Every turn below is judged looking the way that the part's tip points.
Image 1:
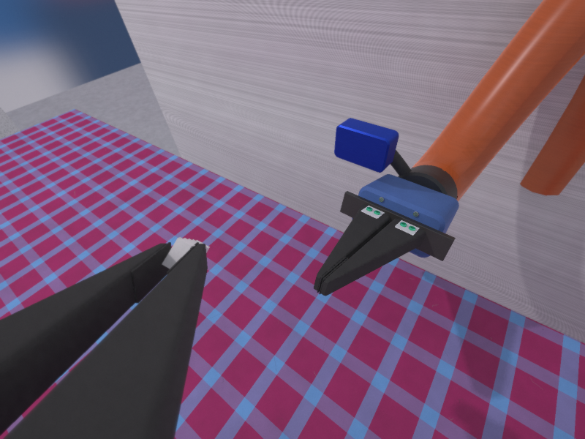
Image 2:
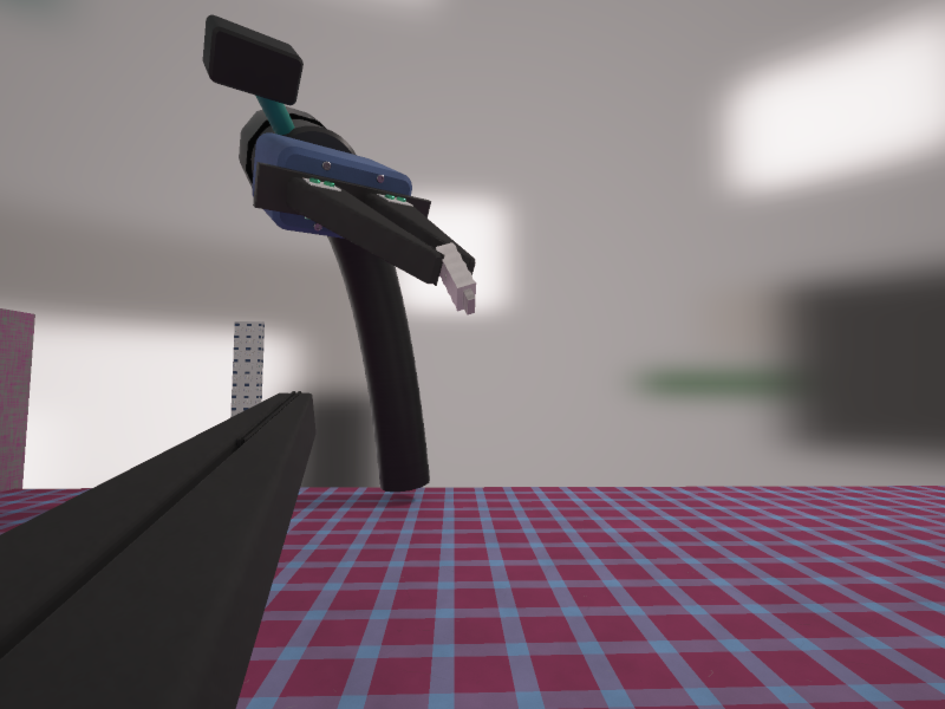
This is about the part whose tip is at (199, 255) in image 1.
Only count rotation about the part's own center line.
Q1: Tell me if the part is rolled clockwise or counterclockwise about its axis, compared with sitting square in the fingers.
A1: Clockwise
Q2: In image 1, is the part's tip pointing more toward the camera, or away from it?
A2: Away
